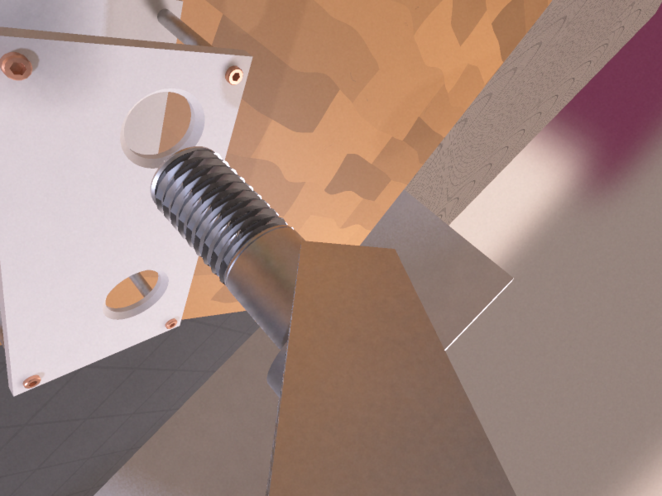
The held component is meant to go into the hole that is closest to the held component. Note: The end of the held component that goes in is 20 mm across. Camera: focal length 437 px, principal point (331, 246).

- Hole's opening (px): (165, 130)
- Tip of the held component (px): (186, 178)
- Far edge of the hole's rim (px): (184, 151)
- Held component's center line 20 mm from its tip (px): (233, 229)
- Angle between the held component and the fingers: 42.6 degrees
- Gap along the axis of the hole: 21.9 mm
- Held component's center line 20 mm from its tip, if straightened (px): (233, 229)
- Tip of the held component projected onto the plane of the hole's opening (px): (141, 130)

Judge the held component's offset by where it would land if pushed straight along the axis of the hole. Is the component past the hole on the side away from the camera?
No

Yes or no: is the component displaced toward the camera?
Yes
